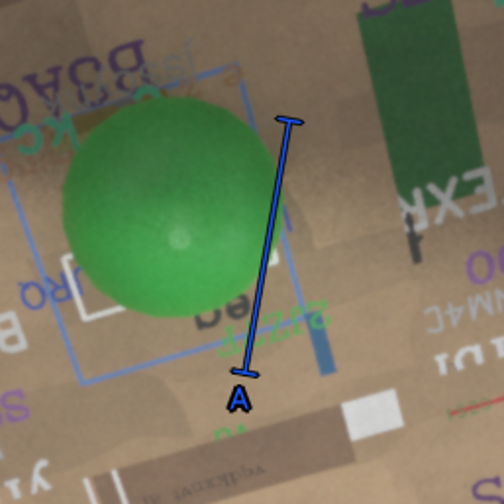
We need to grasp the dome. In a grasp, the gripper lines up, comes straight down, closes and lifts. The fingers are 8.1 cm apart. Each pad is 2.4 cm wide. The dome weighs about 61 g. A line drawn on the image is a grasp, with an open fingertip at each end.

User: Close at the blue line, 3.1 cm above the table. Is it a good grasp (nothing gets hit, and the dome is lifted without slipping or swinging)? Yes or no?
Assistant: No
